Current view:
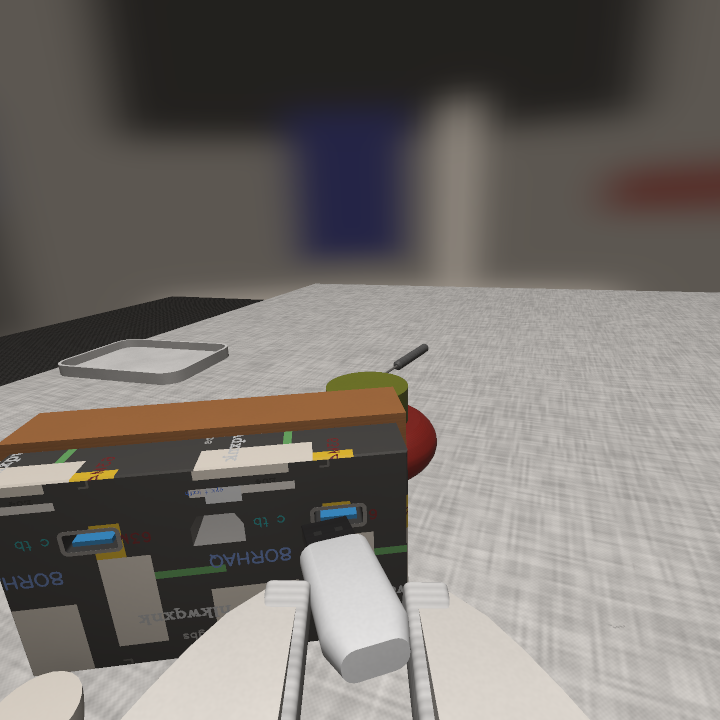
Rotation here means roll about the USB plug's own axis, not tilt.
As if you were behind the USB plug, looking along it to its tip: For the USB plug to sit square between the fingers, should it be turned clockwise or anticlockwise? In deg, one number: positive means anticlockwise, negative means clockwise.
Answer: -6
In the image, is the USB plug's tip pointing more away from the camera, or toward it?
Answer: away
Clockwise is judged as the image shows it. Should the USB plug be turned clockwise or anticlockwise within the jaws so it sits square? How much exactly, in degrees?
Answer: clockwise, 6°
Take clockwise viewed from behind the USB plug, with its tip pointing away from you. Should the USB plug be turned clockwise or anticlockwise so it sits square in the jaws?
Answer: clockwise
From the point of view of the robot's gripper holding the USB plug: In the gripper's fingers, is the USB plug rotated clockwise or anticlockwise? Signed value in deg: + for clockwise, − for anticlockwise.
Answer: -6
